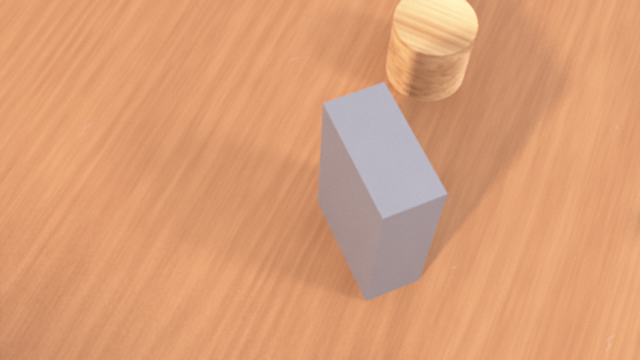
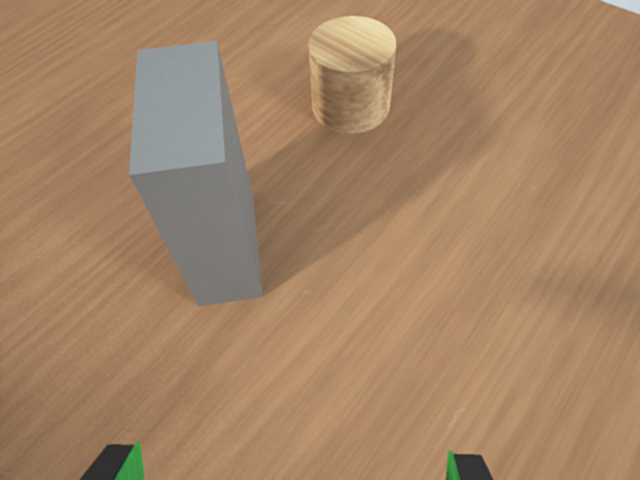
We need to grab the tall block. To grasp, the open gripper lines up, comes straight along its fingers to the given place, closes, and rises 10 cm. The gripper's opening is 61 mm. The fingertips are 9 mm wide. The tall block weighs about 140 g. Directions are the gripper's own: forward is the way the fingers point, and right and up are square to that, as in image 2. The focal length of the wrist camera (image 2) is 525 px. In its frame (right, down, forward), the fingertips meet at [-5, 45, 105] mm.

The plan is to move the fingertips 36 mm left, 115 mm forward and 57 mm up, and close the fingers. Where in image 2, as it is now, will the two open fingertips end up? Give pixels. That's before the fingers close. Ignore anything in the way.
[145, 124] and [304, 124]

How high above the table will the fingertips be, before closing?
66 mm

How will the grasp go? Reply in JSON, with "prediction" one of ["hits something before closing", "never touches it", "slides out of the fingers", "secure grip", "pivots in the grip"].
{"prediction": "secure grip"}

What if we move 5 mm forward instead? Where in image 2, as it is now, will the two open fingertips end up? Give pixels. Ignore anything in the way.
[150, 444] and [442, 452]

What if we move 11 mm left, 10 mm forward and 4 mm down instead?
[112, 443] and [386, 451]
